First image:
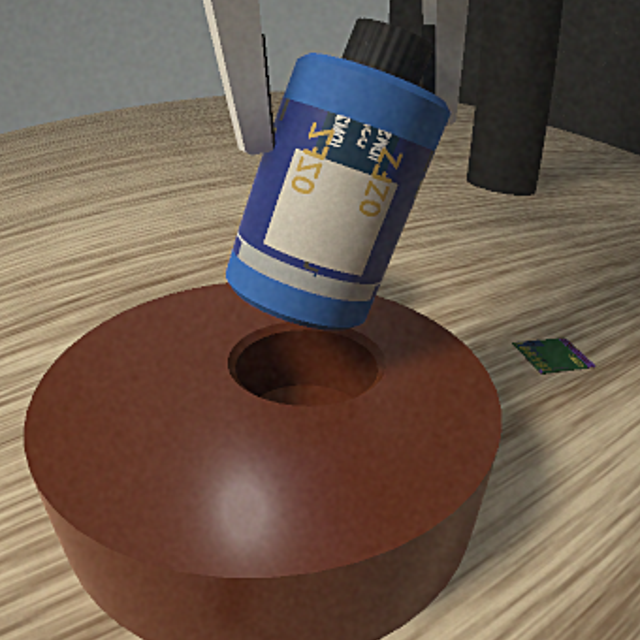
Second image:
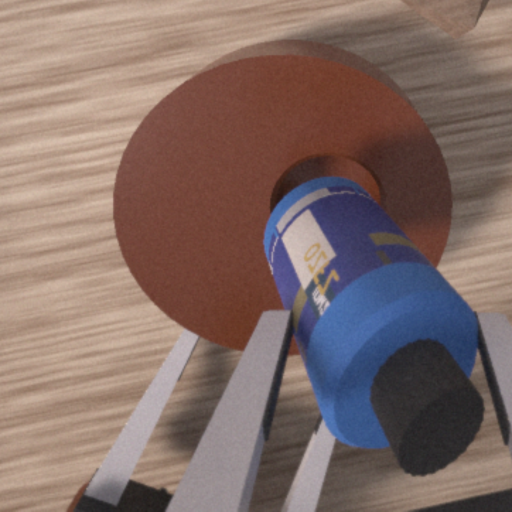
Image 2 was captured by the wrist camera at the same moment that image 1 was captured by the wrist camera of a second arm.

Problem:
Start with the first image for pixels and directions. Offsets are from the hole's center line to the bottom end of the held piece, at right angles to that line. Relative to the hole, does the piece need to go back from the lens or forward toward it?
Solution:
Forward toward the lens, 1.2 mm.
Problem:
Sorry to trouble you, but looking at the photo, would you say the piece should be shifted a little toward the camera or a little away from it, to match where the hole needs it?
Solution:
toward
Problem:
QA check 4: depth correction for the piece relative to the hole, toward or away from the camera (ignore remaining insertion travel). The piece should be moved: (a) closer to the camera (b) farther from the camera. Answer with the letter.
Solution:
a
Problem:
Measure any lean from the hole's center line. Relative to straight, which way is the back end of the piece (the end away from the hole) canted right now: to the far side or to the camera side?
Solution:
Far side
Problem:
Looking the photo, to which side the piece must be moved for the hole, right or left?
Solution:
Right
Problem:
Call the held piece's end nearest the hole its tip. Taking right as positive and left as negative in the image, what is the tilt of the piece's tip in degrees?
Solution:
-18°
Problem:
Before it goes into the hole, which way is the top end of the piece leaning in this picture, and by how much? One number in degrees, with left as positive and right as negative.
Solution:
-18°
